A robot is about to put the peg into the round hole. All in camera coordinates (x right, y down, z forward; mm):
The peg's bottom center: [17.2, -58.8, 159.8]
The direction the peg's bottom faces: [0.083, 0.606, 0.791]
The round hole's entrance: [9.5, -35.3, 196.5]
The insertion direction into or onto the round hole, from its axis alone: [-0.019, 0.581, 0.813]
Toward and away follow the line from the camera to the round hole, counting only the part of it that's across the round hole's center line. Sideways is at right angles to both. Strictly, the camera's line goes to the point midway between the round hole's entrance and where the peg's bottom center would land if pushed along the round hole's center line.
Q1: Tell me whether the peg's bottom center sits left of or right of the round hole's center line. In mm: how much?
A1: 7 mm right

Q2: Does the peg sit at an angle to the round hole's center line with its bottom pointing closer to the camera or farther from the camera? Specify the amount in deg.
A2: 1 degree closer

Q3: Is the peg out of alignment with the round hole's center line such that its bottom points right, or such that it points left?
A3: Right

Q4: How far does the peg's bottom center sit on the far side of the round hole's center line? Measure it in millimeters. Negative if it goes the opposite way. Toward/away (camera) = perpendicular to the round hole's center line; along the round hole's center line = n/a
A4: -1
